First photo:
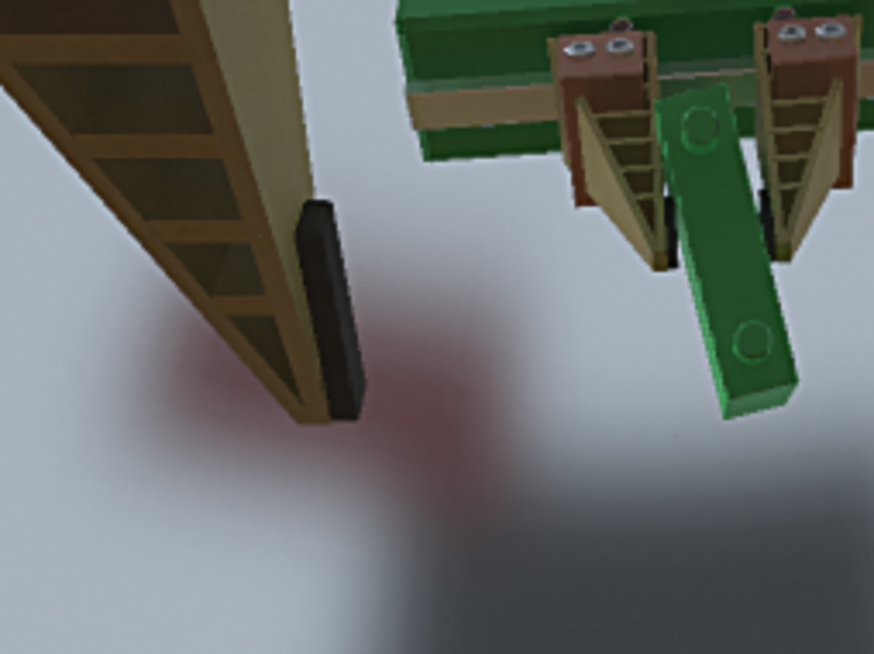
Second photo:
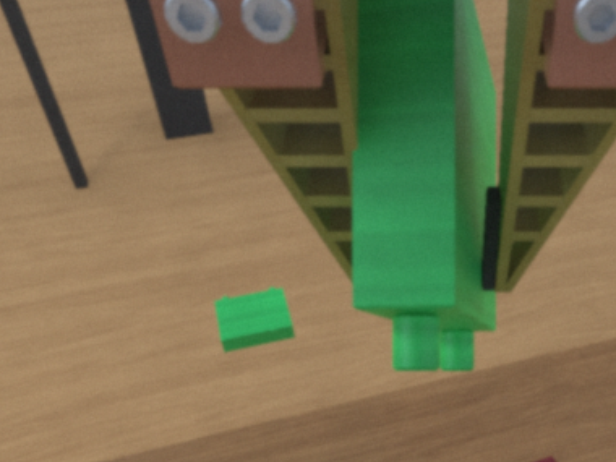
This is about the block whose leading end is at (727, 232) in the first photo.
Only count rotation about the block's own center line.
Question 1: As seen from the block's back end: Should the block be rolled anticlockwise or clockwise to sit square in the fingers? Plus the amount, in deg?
Anticlockwise, 10°
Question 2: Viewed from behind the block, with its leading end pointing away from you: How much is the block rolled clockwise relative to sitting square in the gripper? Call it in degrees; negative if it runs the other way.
10
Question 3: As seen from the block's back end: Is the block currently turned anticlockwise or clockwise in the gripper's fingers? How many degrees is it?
Clockwise, 10°
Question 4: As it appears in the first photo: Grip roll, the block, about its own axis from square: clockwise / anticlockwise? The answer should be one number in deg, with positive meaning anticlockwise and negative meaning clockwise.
10
